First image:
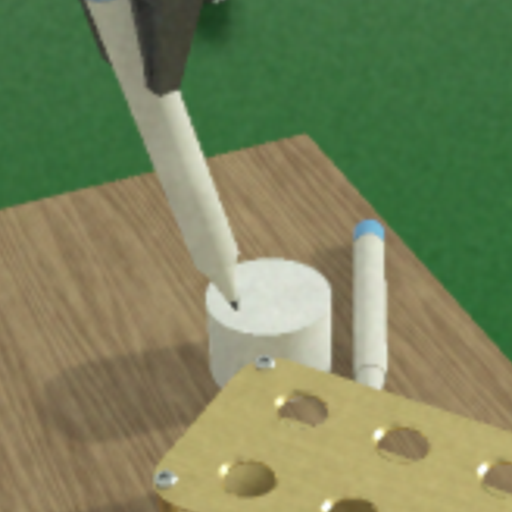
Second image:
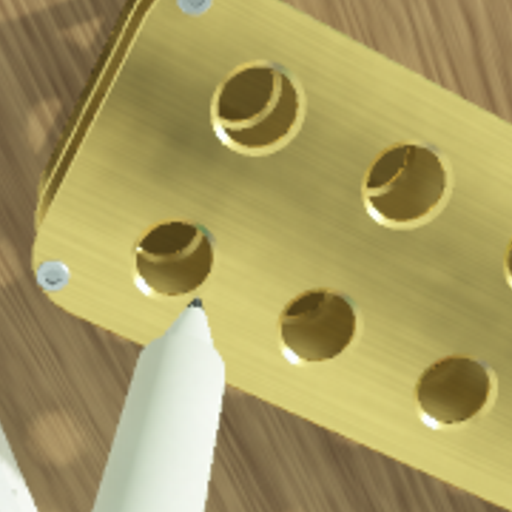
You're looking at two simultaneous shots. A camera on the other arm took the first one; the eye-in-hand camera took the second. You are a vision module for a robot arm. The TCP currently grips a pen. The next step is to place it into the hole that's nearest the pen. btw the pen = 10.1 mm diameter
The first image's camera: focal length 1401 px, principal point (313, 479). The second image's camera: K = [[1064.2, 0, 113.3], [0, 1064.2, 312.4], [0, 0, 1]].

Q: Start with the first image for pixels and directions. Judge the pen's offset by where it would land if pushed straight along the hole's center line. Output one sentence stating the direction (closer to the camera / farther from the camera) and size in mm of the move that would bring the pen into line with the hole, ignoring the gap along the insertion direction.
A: Move it 9.7 mm closer to the camera.

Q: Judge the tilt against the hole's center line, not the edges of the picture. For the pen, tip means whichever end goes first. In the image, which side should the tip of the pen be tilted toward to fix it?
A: Left

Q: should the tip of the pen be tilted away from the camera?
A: no

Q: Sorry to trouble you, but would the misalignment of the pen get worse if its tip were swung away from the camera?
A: Yes

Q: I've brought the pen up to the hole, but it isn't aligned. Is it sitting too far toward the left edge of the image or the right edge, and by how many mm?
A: The left edge, 0.7 mm

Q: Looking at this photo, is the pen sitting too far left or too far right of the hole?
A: It's sitting too far left.
